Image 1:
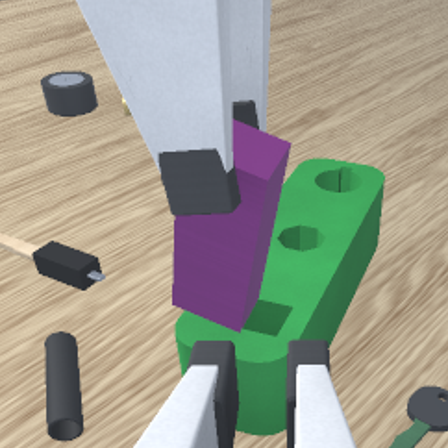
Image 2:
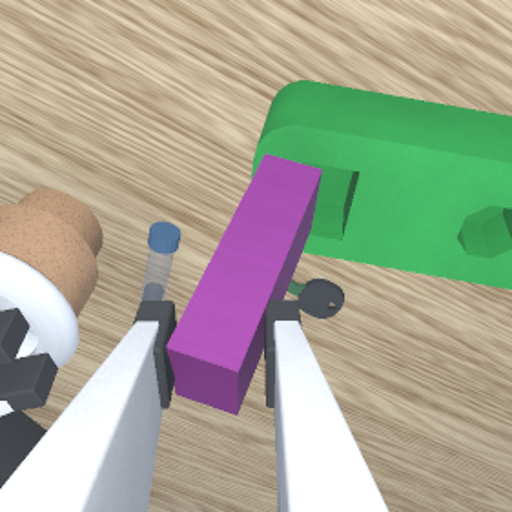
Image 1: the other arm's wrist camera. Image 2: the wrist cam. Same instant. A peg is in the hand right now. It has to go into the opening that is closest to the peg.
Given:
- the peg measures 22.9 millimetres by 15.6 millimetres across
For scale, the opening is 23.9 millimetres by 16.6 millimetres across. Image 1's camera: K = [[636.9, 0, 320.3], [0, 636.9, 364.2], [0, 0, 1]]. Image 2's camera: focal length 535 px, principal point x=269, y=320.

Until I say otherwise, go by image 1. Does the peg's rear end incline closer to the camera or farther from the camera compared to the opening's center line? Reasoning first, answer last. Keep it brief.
If it were straight, the peg would be seen about 53° from end-on
It's seen about 38° from end-on
Its rear end leans 53 - 38 = 15° closer to the camera, so its leading end points farther from the camera
So: closer
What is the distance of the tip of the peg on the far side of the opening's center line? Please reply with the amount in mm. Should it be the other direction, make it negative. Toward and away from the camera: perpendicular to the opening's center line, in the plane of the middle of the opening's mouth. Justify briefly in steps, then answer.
Image 1: leading end at x=216, y=301, opening at x=252, y=313
Image 2: leading end at x=289, y=193, opening at x=323, y=203
Let g be the gap along the axis, d the offset away from image 1's camera, and s the offset to the right in image 1
s ≈ -11.2 mm
In image 1 it looks 4.5 mm out along the axis: 0.78 g + 0.62 d + 0.02 s = 4.5
In image 2 it looks -9.5 mm across the axis (right is positive): 0.93 d + 0.36 s = -9.5
Solving: g = 10.7 mm, d = -5.9 mm
So: -5.9
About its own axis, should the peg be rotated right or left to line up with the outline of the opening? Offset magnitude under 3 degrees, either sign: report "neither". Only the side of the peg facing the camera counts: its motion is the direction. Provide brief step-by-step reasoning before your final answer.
Across its leading end, its midline runs from x=183, y=287 to x=249, y=315
Matched to the opening, that would run from x=183, y=287 to x=249, y=315
So it's rolled about 0°
So: neither
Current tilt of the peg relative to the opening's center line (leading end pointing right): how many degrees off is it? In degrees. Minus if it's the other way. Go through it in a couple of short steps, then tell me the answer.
Leading end at x=216, y=301
50 mm back along its center line: x=231, y=180
If it were straight, that would be at x=199, y=150
The difference has a component of 28.9 px right
At about 3.91 px/mm, that's 28.9 / 3.91 = 7.4 mm
Its rear end leans asin(7.4 / 50) = 9° that way, so its leading end points left
So: -9
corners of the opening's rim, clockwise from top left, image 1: x=229, y=292, x=293, y=307, x=276, y=336, x=209, y=321
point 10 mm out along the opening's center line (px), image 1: x=250, y=289
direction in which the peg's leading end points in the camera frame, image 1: [-0.21, 0.53, 0.82]
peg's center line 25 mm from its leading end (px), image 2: x=259, y=260
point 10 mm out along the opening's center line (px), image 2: x=321, y=221
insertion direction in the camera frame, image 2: [0.13, -0.68, 0.72]
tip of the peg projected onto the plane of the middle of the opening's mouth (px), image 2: x=293, y=174
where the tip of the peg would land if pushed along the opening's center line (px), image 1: x=219, y=327
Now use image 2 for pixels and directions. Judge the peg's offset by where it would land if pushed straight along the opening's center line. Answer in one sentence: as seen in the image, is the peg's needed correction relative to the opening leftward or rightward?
Its needed correction is rightward.
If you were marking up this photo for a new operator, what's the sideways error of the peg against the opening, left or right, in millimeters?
Left, 10.0 mm
